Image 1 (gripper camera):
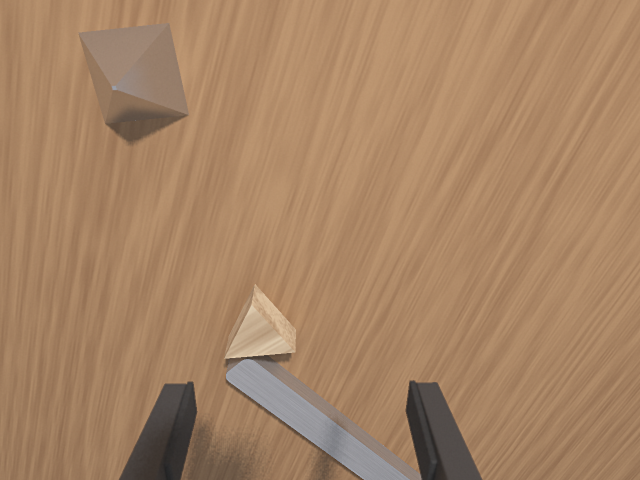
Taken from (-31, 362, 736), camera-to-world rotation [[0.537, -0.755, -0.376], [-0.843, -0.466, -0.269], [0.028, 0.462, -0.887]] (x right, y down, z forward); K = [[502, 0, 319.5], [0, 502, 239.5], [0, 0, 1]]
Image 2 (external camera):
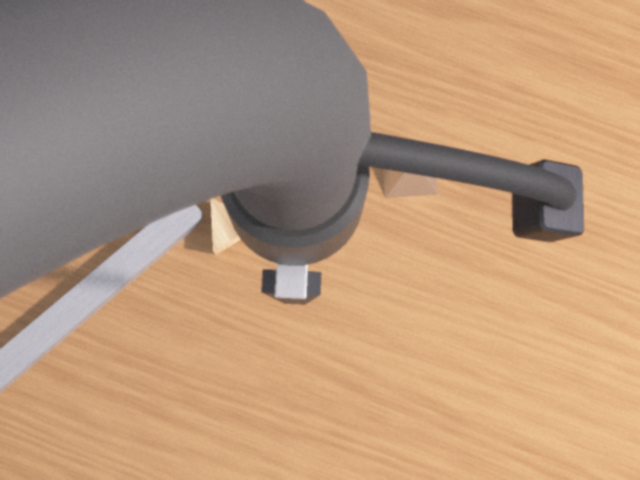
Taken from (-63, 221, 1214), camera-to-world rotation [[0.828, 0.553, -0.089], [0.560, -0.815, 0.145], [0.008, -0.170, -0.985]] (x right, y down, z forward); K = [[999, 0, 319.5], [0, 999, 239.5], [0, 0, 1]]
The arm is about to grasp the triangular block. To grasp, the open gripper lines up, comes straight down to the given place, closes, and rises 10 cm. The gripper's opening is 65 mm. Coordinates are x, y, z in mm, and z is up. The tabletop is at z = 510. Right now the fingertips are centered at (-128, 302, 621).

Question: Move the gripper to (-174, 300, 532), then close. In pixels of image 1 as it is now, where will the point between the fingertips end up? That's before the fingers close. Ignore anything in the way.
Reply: (258, 324)

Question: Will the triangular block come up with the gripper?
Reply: No.

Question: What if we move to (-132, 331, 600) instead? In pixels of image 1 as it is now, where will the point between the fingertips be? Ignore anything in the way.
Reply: (221, 323)

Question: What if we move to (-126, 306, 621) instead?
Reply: (295, 386)

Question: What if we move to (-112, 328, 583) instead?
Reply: (264, 259)

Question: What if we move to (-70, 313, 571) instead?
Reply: (363, 169)
